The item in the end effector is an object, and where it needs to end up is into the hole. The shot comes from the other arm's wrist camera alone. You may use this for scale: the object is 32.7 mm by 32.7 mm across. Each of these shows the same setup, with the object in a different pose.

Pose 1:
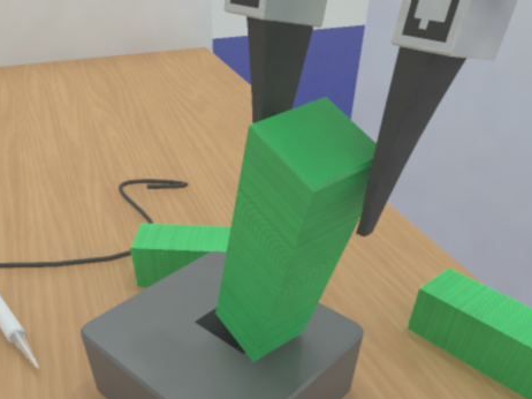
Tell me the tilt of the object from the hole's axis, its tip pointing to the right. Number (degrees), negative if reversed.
-8
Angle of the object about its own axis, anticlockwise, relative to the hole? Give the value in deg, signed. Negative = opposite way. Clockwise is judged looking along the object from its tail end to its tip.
-10
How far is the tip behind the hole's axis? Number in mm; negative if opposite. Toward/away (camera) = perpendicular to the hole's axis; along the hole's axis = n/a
-8.7
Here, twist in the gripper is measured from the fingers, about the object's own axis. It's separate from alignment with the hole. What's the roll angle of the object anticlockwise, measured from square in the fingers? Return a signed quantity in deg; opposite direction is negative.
-11
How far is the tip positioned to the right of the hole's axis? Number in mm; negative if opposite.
+9.4
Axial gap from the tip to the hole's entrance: 6.0 mm

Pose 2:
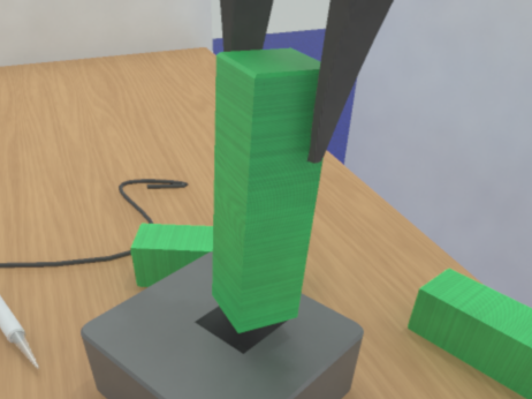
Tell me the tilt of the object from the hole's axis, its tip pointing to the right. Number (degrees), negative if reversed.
-3
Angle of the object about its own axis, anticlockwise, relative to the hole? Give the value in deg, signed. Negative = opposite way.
-22
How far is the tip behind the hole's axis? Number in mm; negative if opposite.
-2.9
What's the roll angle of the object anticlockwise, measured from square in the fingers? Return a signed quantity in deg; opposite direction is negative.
-22
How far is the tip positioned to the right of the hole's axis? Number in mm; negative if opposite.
+6.2
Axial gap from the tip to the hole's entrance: 11.5 mm

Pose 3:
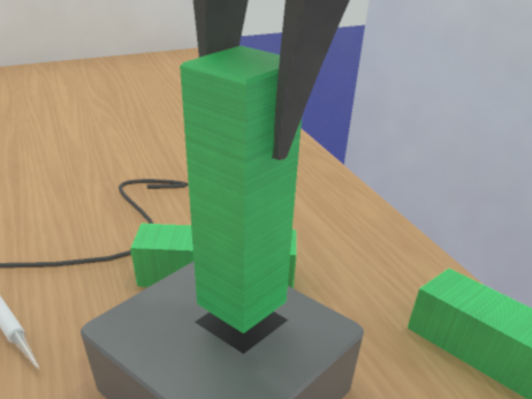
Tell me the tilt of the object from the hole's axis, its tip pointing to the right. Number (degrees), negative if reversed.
0
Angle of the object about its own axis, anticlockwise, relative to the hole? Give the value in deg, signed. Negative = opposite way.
0
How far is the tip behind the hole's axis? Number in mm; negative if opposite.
0.0
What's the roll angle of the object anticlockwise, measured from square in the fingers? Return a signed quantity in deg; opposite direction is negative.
0
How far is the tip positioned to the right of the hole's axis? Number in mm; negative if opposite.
0.0
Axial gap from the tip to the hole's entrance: 11.1 mm

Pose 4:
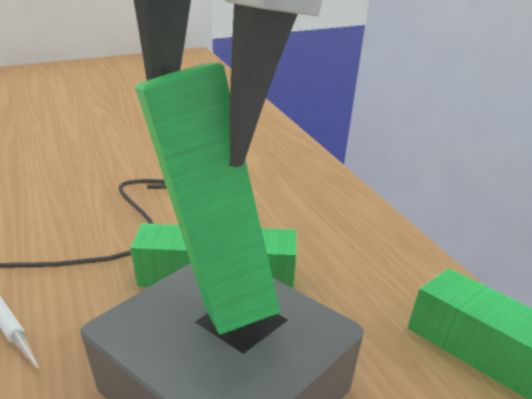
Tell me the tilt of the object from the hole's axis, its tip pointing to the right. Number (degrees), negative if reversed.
+14
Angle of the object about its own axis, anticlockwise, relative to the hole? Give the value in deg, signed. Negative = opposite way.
-30
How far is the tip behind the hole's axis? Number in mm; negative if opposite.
0.0
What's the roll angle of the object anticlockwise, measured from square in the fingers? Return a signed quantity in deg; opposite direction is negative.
-29
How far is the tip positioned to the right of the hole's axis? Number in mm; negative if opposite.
0.0
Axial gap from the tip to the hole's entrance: 6.6 mm
